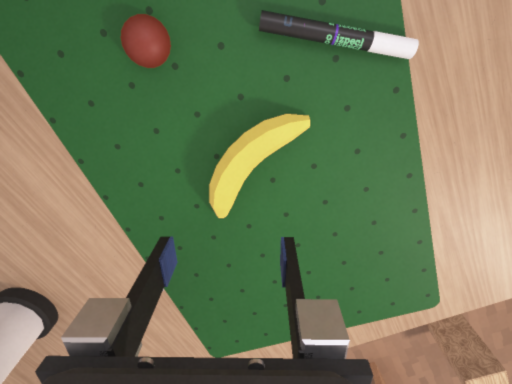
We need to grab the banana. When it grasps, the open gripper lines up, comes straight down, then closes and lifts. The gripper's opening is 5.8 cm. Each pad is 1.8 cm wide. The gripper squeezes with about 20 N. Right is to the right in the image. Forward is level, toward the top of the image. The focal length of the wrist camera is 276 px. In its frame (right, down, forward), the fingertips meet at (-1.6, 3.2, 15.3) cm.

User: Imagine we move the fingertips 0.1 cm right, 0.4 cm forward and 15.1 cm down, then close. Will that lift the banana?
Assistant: No.
